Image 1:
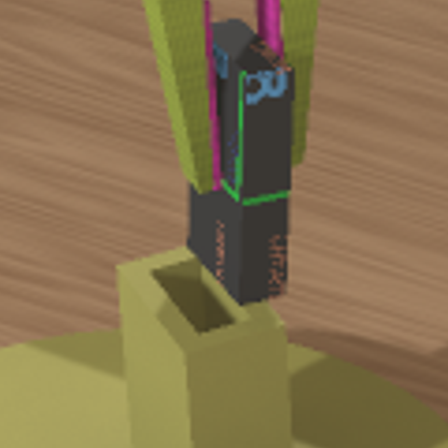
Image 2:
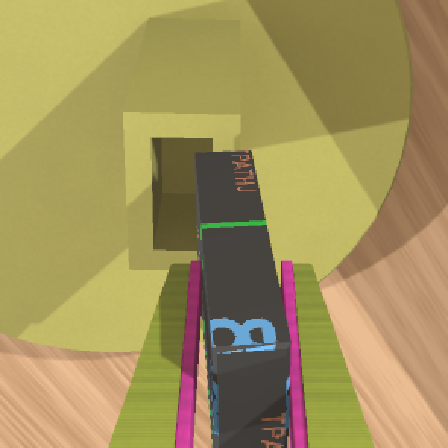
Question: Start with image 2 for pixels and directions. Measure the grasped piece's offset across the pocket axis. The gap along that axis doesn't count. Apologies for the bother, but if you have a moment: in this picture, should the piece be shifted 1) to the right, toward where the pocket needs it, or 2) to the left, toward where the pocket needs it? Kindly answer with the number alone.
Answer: 2
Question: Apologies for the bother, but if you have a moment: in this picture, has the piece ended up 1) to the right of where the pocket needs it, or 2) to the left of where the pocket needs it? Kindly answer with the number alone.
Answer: 1
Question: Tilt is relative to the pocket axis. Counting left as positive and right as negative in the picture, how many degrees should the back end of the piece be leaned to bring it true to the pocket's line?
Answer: 5°
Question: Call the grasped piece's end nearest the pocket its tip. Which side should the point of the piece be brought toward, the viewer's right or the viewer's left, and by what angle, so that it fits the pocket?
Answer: The viewer's right, 5°
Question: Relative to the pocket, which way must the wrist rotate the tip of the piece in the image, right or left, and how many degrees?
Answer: Right, 5 degrees
